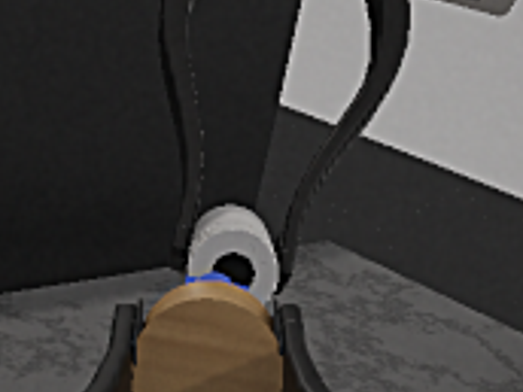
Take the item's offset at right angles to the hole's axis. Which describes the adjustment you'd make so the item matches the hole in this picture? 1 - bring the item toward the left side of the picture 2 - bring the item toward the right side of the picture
2
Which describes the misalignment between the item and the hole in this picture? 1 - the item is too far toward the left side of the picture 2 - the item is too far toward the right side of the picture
1
